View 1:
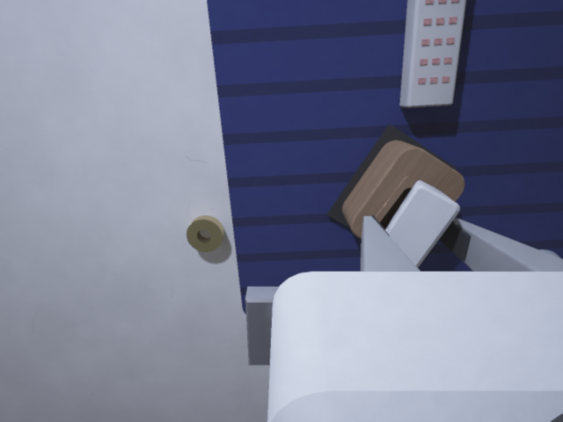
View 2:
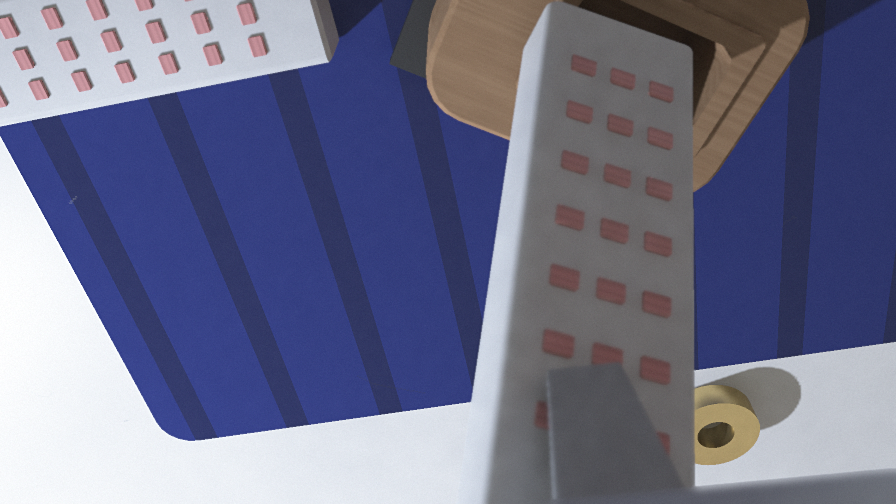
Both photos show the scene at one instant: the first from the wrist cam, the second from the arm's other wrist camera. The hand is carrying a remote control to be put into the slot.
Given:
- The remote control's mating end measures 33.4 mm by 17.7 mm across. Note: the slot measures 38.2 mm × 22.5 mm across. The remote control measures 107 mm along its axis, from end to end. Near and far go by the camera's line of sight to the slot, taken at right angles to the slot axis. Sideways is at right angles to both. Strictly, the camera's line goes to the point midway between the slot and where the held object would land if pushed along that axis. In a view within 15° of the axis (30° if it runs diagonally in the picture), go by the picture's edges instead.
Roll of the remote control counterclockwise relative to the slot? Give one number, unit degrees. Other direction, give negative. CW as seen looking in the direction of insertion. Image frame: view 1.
4
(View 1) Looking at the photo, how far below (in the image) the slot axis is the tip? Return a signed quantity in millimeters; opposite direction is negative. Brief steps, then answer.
Tip at [416, 205], slot at [403, 214]
Gap along the axis ≈ 3.8 mm
Pushed straight in, it lands at [414, 204]
Its miss has a component of 10.4 px toward the top of the picture
Scale that way ≈ 1.31 px/mm
Offset = 10.4 / 1.31 = 7.9 mm
So: -7.9
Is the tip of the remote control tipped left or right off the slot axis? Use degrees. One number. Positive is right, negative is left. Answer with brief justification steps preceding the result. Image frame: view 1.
Tip at [416, 205]
50 mm back along its center line: [415, 214]
If it were straight, that would be at [453, 235]
The difference has a component of 36.3 px left
At about 1.79 px/mm, that's 36.3 / 1.79 = 20.3 mm
Its tail end leans asin(20.3 / 50) = 24° that way, so its tip points right
So: 24
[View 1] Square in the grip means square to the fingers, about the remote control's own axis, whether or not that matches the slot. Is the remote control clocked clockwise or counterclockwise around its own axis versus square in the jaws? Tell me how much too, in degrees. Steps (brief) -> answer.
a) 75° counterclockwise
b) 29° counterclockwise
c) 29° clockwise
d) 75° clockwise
Across its tip, its midline runs from [406, 200] to [426, 211]
Square in the fingers, that would run from [404, 205] to [428, 206]
So it's rolled about 29° clockwise
So: c
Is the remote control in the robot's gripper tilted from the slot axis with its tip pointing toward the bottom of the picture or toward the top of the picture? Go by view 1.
Down
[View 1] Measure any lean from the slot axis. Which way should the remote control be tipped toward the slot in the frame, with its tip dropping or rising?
rising
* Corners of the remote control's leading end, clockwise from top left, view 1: [419, 181], [439, 192], [413, 229], [394, 218]
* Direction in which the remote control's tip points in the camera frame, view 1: [0.41, -0.11, 0.91]
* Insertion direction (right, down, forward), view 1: [0.00, -0.35, 0.94]
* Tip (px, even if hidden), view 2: [606, 48]
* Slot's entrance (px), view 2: [639, 66]
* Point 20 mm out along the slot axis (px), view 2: [659, 100]
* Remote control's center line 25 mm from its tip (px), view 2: [599, 137]
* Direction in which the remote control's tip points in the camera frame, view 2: [0.15, -0.85, 0.51]
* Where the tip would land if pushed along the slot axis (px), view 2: [603, 43]
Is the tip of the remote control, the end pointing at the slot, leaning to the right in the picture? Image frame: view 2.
Yes
